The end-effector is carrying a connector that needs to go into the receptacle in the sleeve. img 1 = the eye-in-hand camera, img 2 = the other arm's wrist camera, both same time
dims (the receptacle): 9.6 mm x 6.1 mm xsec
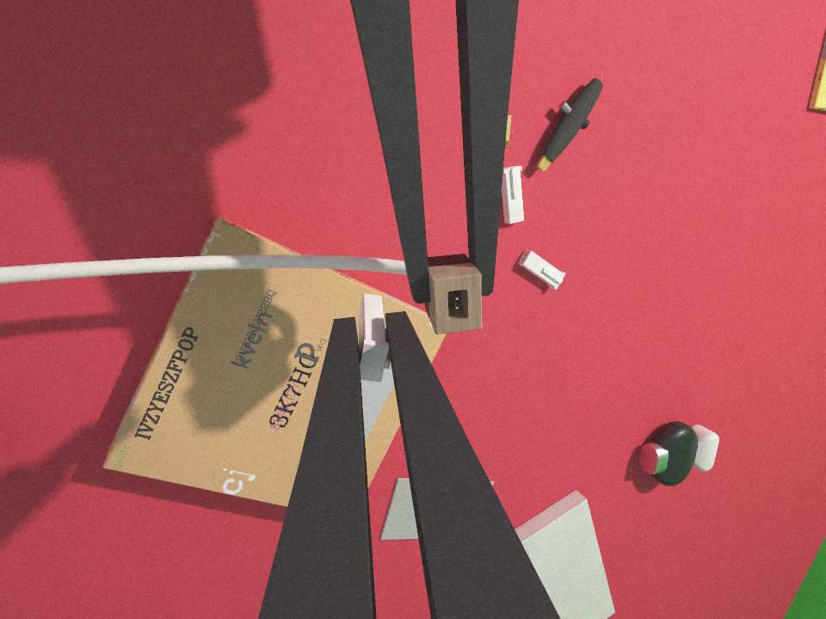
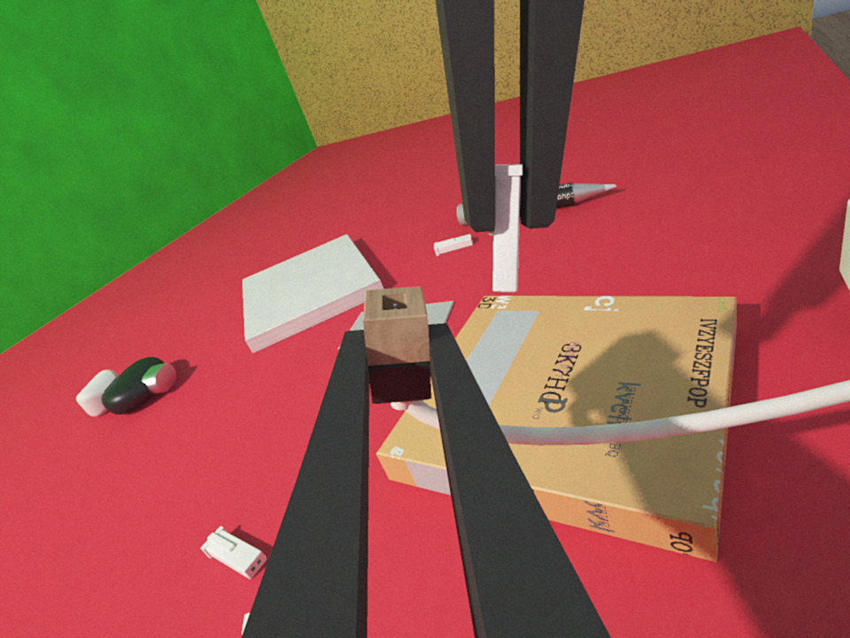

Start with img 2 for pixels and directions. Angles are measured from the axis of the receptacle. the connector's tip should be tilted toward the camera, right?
no

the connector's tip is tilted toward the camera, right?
yes

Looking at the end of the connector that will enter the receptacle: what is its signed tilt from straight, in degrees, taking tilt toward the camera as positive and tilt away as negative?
7°

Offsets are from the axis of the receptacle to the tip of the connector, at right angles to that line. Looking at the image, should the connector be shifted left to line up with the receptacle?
Yes

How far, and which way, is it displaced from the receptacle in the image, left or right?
26.9 mm right

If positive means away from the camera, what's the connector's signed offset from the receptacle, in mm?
-0.6 mm

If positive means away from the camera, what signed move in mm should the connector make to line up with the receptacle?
+0.6 mm
